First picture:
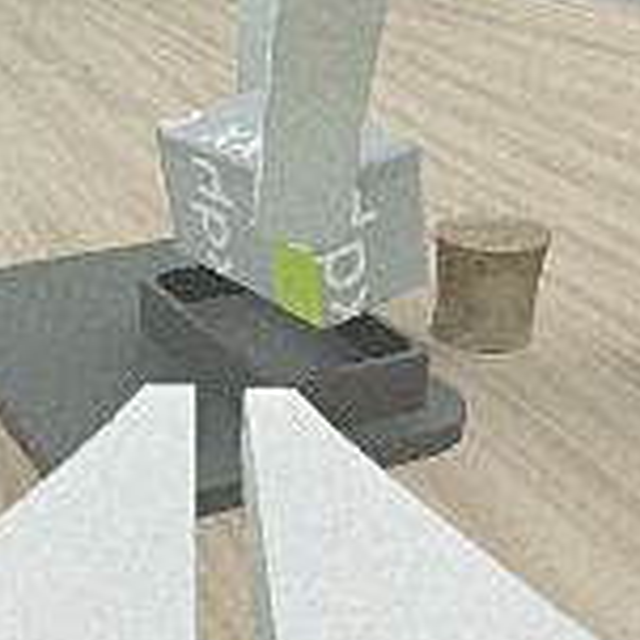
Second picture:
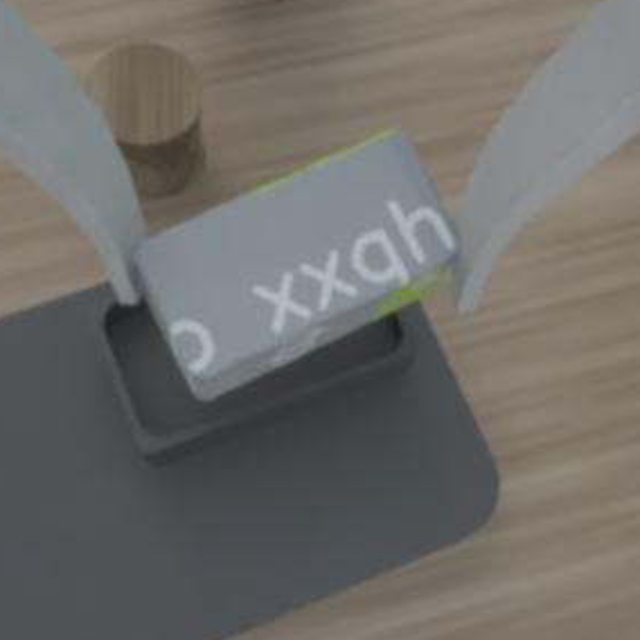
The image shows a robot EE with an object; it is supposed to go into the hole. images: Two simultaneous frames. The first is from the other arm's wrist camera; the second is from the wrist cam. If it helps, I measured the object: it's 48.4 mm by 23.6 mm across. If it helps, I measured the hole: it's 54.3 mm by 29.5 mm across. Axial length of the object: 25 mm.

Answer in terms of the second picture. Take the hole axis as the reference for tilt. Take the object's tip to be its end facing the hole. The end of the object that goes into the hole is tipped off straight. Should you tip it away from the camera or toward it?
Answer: toward
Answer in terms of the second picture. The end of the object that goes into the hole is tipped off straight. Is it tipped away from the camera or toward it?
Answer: away
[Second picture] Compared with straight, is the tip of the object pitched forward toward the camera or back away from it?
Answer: The tip is pitched back away from the camera.
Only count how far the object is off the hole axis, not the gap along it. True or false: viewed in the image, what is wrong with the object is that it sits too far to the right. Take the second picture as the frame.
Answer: True
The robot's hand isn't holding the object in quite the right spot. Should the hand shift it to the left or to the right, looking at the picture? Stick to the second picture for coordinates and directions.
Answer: It should shift it to the left.
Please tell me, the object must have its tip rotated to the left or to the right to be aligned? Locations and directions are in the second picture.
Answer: To the right.
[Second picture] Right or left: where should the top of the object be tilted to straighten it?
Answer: left
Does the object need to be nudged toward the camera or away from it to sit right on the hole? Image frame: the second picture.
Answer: Toward it
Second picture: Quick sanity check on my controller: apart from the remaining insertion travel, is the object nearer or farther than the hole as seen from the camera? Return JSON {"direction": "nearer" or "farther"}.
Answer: {"direction": "farther"}
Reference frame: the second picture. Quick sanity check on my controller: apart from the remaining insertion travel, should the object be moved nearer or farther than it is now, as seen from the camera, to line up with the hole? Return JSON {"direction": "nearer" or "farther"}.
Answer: {"direction": "nearer"}
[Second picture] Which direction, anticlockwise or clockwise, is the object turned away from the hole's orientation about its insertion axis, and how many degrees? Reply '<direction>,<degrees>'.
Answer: anticlockwise,6
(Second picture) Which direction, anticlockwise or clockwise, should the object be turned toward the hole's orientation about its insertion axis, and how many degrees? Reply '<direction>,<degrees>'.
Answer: clockwise,6
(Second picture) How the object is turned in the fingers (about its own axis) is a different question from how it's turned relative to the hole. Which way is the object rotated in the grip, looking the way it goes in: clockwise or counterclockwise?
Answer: counterclockwise
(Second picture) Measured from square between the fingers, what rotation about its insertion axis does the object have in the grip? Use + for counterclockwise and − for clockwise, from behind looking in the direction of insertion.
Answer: 29°
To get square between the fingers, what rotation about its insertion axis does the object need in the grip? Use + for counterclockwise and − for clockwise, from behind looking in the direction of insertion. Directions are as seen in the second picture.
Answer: -29°
